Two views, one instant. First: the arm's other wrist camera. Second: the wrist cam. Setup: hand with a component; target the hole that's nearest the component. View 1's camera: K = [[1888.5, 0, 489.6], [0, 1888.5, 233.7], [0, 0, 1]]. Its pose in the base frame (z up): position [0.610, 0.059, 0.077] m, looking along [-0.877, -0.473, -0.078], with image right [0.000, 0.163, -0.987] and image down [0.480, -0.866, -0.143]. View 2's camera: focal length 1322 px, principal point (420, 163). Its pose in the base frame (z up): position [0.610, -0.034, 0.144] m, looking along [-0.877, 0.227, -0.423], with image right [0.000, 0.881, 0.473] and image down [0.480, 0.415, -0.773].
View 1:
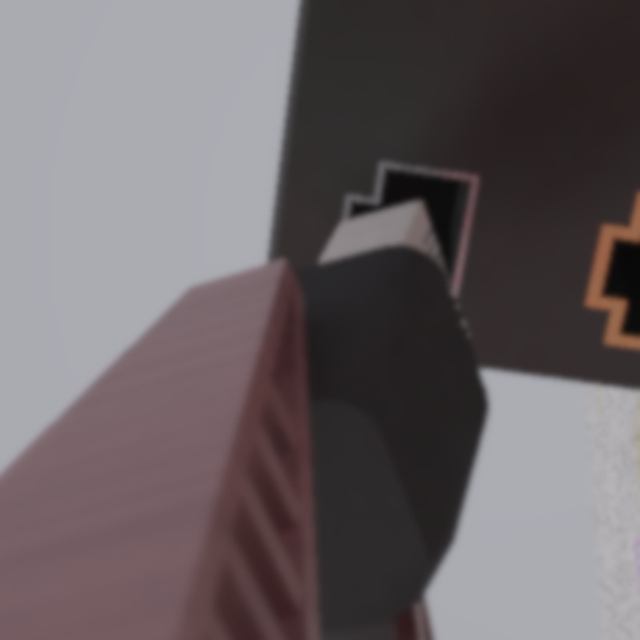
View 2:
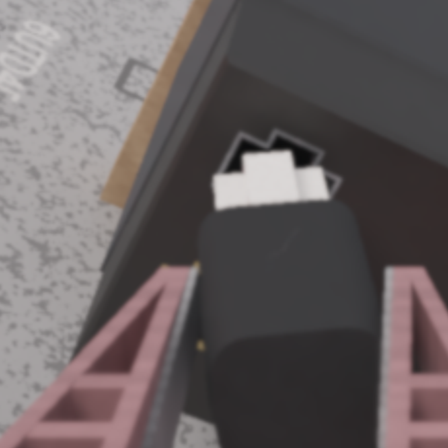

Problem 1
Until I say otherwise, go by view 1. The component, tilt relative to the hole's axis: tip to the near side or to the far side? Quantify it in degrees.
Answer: 8° to the far side
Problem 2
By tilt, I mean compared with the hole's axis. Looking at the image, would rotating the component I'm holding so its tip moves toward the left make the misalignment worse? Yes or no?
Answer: No
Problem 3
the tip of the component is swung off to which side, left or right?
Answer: right
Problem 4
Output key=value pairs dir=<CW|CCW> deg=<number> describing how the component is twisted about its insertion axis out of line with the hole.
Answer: dir=CCW deg=28
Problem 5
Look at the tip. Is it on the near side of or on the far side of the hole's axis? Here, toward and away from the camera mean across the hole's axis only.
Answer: Far side
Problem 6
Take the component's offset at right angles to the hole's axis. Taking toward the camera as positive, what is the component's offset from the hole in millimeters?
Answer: -0.6 mm
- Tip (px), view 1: (405, 278)
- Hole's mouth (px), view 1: (417, 239)
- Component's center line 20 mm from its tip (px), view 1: (359, 387)
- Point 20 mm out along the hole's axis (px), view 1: (408, 376)
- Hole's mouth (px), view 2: (276, 182)
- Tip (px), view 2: (269, 197)
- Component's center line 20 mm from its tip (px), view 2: (283, 287)
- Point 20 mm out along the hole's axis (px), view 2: (257, 279)
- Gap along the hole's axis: 5.1 mm
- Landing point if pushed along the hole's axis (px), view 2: (273, 175)
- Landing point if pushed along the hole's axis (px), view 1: (408, 245)
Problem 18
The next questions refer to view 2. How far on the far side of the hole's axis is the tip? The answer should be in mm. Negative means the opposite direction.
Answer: -0.8
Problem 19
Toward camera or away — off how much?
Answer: 0.8 mm toward the camera.
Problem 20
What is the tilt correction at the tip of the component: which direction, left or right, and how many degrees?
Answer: Right, 9°
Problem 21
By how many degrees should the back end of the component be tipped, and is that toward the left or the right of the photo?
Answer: 9°, toward the left.
